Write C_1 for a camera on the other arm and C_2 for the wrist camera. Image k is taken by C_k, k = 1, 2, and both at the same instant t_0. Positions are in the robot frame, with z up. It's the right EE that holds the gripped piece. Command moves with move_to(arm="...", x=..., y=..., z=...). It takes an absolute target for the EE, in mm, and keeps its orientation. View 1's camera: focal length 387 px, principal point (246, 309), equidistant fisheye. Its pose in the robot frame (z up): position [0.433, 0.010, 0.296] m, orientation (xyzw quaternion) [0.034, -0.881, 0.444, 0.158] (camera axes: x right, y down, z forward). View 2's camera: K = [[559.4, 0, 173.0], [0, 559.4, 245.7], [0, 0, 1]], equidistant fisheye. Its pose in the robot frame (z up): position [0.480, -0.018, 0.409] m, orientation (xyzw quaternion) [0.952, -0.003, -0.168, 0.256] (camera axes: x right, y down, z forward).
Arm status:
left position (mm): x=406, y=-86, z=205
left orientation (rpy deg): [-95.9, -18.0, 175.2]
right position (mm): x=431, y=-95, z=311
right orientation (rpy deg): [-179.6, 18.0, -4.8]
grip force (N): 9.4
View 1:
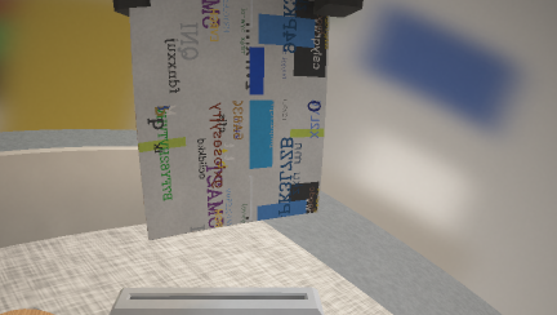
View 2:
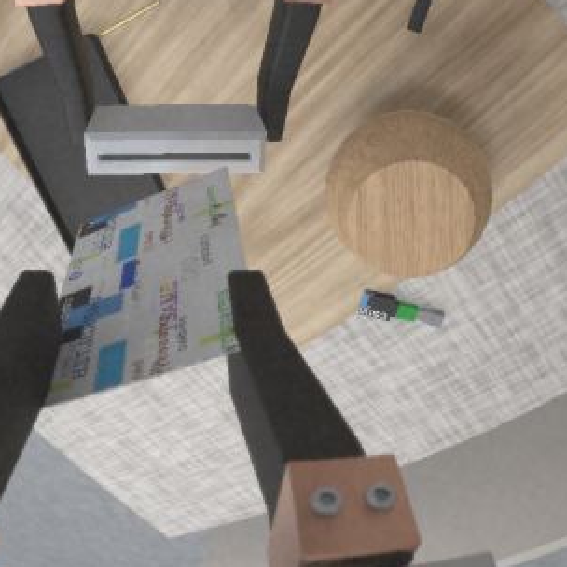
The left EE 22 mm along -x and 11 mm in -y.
move_to(arm="left", x=384, y=-97, z=205)

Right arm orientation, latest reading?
[-179.6, 18.0, -4.8]

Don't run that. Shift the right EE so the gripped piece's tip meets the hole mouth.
move_to(arm="right", x=432, y=-90, z=288)
